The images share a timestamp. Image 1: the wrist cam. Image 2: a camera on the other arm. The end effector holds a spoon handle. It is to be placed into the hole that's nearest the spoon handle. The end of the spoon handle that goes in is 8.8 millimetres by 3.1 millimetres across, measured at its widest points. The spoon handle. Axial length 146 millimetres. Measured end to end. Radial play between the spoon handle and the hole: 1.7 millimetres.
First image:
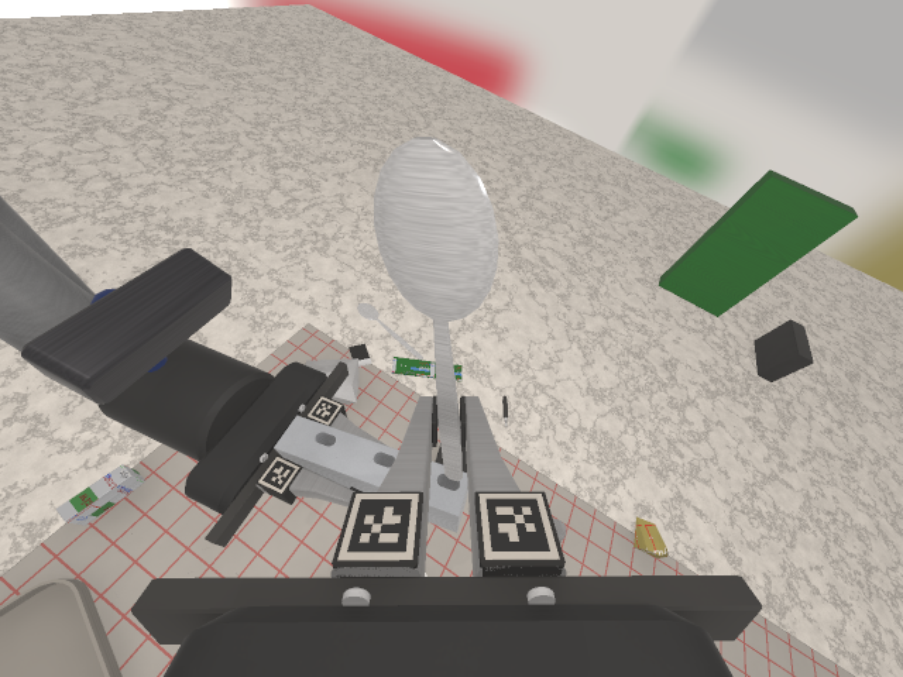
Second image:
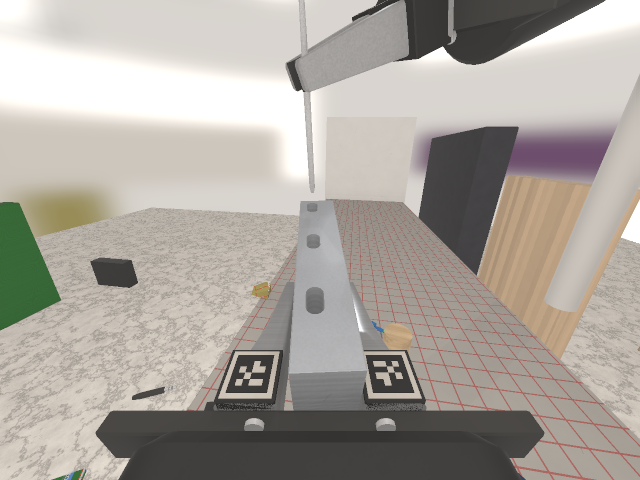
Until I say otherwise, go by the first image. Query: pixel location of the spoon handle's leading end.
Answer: [453, 478]
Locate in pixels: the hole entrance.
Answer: [448, 482]
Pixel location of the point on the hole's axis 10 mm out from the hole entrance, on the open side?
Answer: [448, 475]
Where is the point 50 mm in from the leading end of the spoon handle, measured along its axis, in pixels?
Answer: [449, 425]
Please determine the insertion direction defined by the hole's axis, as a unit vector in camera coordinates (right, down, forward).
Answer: [-0.01, 0.66, 0.75]
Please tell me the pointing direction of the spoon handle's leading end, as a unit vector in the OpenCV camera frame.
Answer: [0.04, 0.70, 0.71]
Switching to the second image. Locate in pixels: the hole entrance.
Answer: [312, 207]
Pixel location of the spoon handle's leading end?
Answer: [312, 191]
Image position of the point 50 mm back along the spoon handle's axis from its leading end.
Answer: [306, 90]
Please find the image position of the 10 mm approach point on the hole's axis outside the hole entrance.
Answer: [312, 191]
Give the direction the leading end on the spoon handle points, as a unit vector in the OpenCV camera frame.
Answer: [0.03, 0.79, 0.61]
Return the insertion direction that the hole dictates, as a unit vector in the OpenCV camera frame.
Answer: [0.00, 0.83, 0.56]
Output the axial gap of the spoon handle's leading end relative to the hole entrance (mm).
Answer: 9.1 mm
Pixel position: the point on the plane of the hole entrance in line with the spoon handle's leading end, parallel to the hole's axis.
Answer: [312, 205]
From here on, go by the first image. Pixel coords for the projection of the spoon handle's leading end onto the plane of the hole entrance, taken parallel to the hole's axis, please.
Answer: [453, 484]
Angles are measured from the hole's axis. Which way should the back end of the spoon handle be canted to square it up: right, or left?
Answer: It should be canted right.
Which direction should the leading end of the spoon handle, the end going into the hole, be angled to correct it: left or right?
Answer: left
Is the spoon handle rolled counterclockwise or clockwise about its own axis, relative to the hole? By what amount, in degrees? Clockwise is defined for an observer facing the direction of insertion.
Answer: 0°
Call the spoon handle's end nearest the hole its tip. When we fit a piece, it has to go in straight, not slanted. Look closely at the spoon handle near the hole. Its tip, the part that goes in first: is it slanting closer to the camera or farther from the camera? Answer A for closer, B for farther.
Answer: A
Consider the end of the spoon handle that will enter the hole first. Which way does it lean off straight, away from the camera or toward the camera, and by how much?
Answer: Toward the camera, 3°
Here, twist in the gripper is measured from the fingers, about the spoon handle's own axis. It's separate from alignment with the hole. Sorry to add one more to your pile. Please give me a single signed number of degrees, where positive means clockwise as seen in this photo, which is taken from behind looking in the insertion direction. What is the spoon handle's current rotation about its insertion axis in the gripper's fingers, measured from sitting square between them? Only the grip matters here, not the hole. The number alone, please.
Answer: 18
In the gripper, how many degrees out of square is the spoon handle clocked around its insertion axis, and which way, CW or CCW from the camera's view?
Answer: 18° CW
